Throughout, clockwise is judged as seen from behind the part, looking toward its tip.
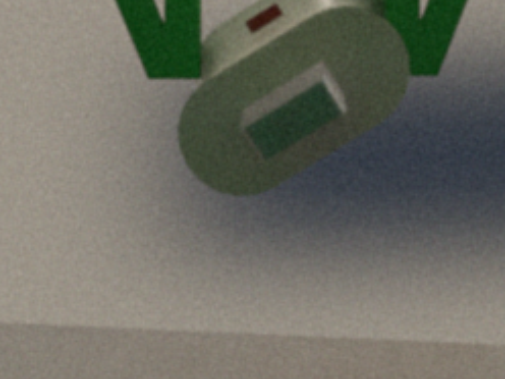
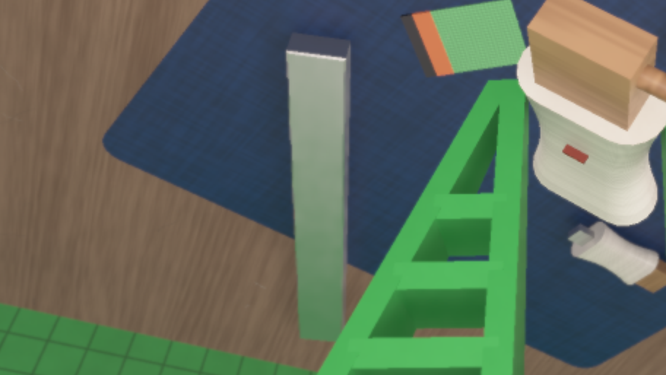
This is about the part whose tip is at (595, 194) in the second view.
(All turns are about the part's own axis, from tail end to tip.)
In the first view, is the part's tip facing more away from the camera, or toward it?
Toward
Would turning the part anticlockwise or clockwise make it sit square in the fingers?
Anticlockwise
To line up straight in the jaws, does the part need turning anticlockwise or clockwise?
Anticlockwise
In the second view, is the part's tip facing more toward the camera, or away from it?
Away
